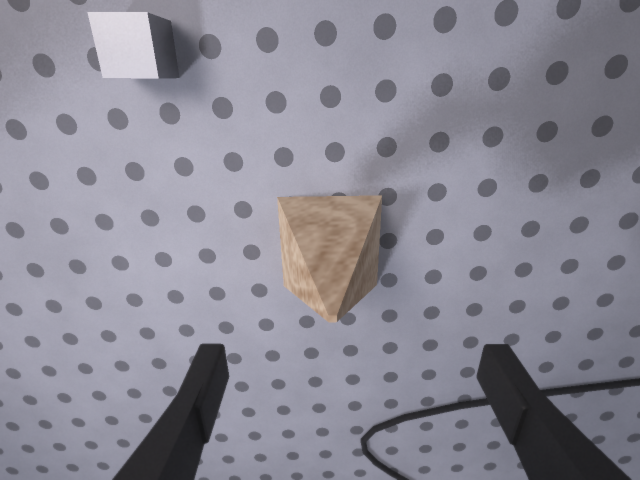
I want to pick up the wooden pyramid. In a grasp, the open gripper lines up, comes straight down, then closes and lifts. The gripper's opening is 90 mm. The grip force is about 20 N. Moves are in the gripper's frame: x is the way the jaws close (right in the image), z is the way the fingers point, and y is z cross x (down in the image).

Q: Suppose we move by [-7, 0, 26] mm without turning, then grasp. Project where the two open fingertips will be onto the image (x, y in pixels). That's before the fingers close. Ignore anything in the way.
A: [225, 316] and [438, 316]

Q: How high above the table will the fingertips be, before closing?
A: 67 mm

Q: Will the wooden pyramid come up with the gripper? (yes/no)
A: yes

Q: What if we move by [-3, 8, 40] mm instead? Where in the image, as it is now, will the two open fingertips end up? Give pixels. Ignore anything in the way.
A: [243, 311] and [434, 310]

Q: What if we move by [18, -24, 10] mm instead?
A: [275, 287] and [530, 287]

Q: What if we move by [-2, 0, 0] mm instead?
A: [220, 360] and [472, 361]

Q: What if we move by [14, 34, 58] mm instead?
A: [286, 329] and [451, 329]

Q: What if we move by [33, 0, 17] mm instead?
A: [318, 329] and [543, 329]

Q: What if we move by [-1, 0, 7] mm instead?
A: [229, 347] and [469, 347]

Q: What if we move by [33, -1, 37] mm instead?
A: [321, 299] and [521, 298]

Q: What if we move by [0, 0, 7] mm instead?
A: [231, 347] and [472, 347]
